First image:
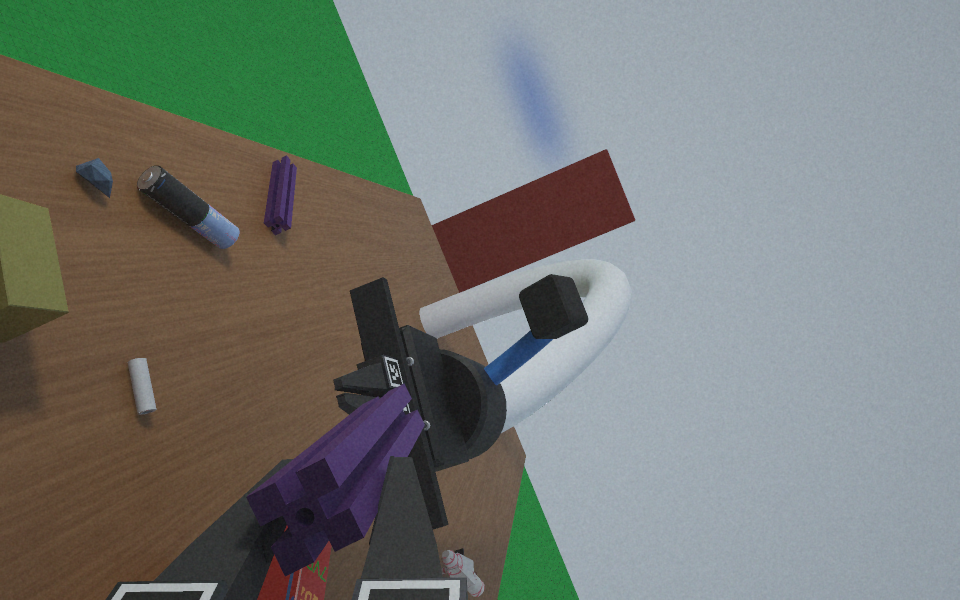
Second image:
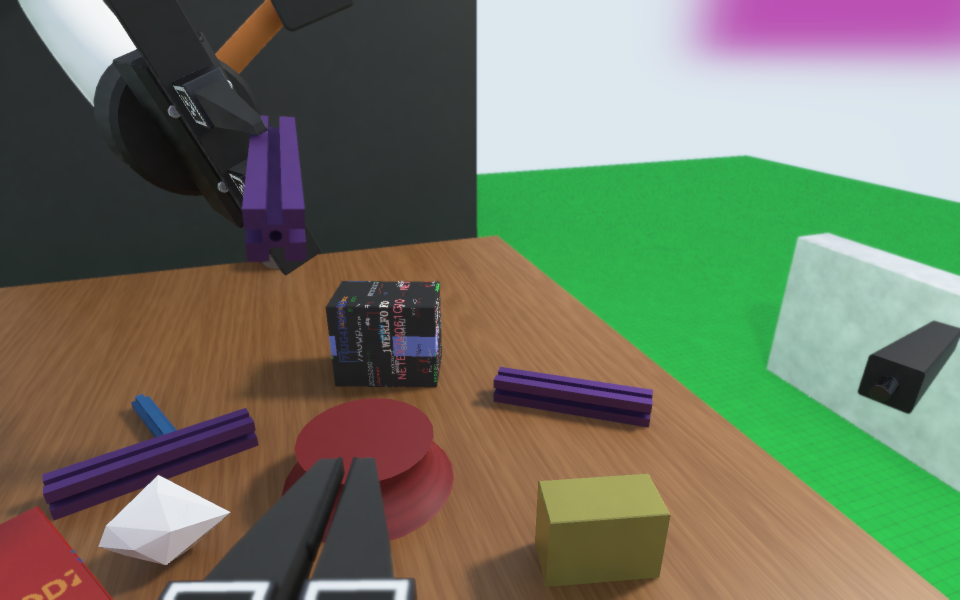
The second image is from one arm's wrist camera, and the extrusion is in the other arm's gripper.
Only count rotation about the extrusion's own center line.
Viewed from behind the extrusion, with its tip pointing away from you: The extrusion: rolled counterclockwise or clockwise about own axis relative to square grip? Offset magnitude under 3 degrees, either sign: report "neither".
counterclockwise
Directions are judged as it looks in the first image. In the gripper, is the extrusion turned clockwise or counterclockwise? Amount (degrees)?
25 degrees counterclockwise
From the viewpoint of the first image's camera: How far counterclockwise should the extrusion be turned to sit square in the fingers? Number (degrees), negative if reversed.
-25
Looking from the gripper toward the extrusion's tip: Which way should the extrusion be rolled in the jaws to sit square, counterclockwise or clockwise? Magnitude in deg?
25 degrees clockwise
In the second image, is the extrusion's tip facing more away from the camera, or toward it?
toward
